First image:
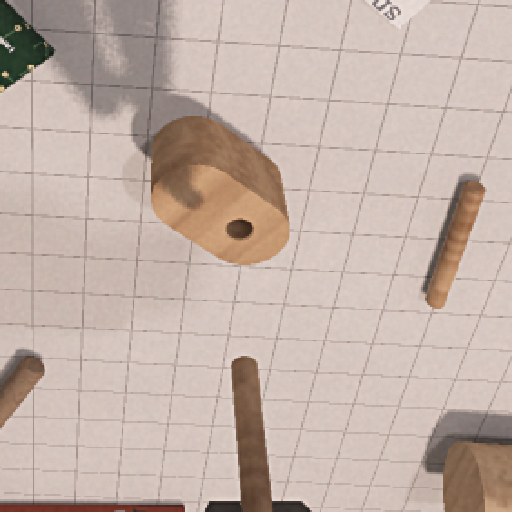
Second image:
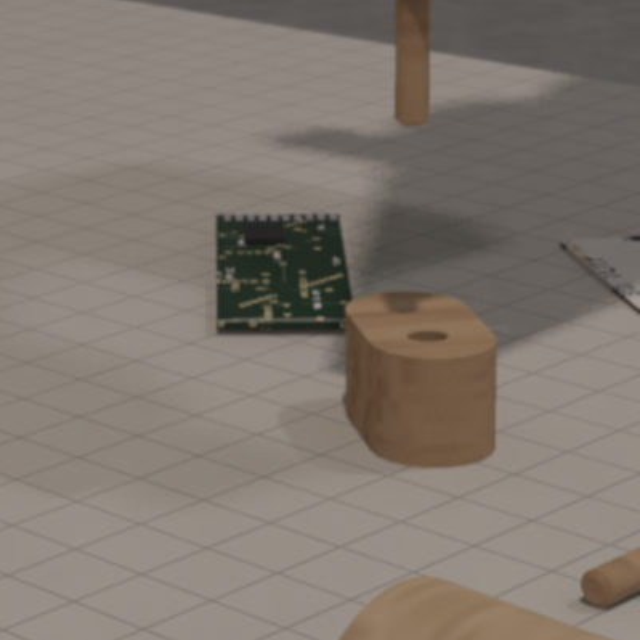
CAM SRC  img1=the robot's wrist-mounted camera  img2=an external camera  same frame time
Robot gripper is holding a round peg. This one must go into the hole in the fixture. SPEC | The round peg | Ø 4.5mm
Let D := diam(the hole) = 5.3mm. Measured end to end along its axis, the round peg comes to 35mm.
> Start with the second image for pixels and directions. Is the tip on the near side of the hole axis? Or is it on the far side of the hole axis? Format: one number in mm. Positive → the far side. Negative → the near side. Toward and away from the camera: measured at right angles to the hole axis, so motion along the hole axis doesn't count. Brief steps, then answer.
The second image: tip at (412, 123), hole at (427, 334)
The first image: tip at (244, 362), hole at (239, 230)
Let g be the gap along the axis, d the offset away from the second image's camera, and s the offset to the right in the second image
s ≈ -2.2 mm
In the second image it looks 27.8 mm out along the axis: 0.95 g + 0.31 d = 27.8
In the first image it looks 21.8 mm out along the axis: 0.69 g - 0.64 d - 0.34 s = 21.8
Solving: g = 29.6 mm, d = -1.0 mm
Answer: -1.0
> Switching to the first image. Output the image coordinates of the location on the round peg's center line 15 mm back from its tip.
(251, 441)
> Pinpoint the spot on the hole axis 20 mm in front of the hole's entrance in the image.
(247, 309)
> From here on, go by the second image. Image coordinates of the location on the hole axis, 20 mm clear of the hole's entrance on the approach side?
(428, 191)
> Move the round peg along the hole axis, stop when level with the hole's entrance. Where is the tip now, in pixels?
(410, 337)
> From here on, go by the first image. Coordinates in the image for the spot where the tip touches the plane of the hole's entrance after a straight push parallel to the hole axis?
(232, 238)
